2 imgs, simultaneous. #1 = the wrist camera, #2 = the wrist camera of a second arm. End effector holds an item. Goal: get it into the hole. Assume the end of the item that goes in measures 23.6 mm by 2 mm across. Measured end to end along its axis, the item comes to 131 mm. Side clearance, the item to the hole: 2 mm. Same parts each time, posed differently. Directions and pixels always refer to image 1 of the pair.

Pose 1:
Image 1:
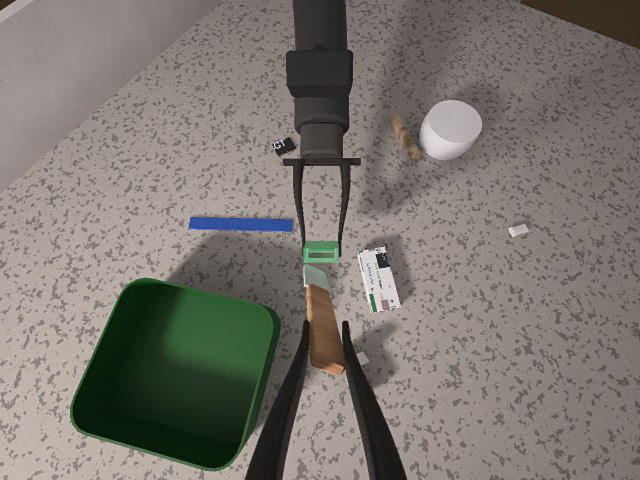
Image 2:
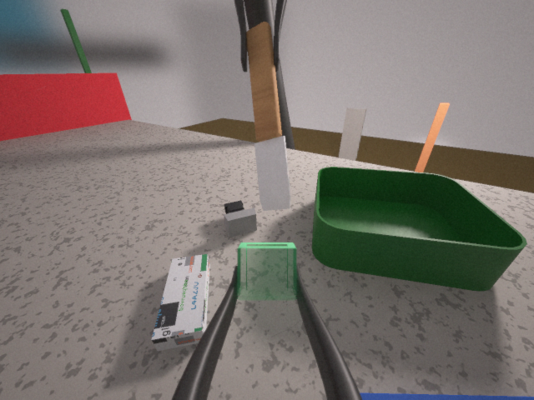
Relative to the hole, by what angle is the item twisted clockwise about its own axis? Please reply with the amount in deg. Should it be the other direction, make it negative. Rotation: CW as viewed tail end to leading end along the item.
+28
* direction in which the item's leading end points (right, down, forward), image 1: [-0.08, -0.26, 0.96]
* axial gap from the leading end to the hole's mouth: 23.5 mm

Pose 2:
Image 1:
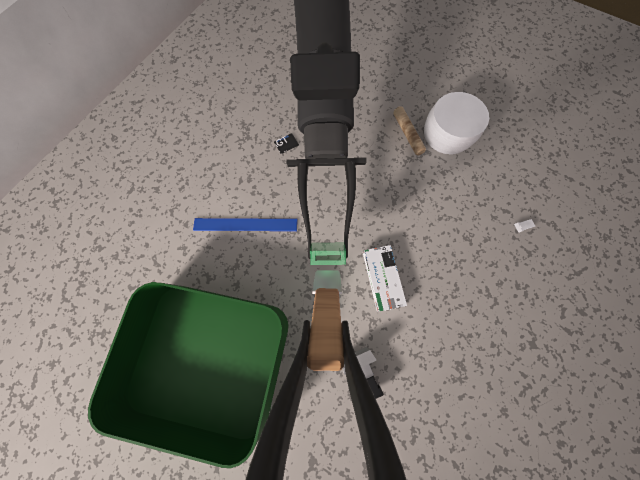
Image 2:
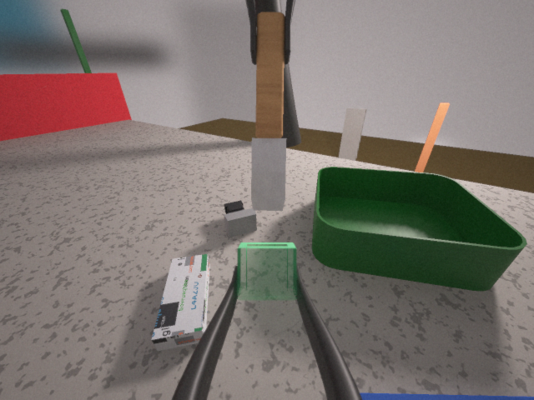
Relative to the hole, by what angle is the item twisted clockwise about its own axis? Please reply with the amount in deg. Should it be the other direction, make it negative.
+1
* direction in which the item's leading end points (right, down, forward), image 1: [0.04, -0.23, 0.97]
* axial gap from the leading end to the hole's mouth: 23.1 mm

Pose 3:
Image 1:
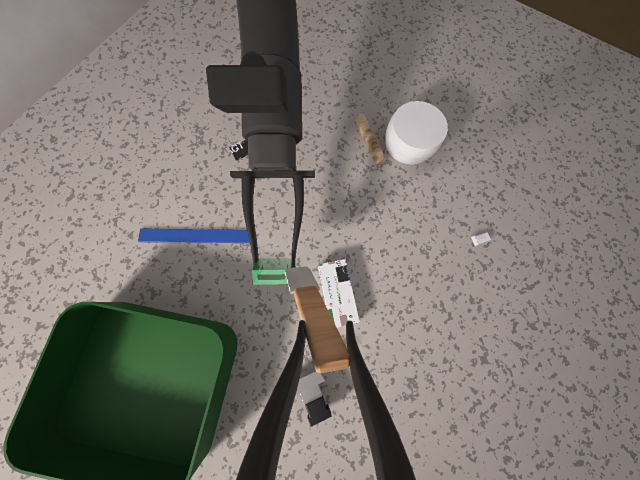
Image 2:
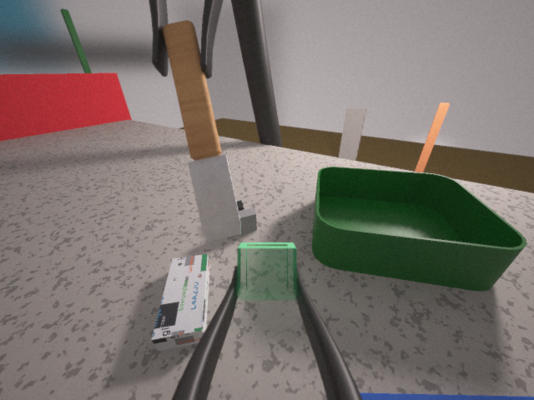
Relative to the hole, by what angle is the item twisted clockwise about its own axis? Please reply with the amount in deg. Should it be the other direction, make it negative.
0
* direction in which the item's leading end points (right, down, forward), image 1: [-0.23, -0.27, 0.94]
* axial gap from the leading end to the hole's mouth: 7.7 mm

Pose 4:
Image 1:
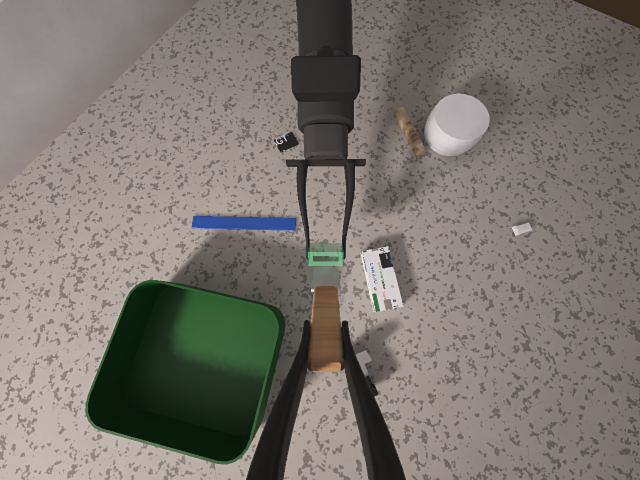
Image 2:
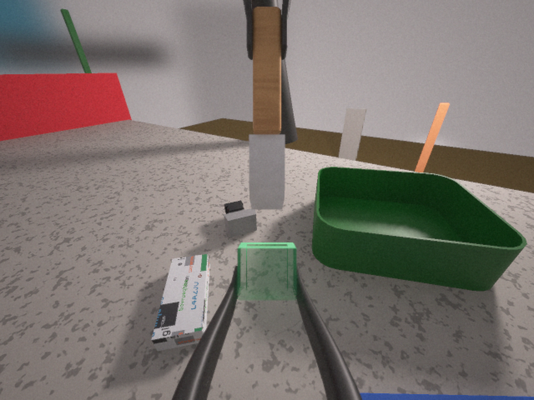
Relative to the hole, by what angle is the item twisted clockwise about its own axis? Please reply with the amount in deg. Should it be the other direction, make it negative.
0
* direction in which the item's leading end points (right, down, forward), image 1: [0.02, -0.27, 0.96]
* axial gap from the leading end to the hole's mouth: 24.2 mm
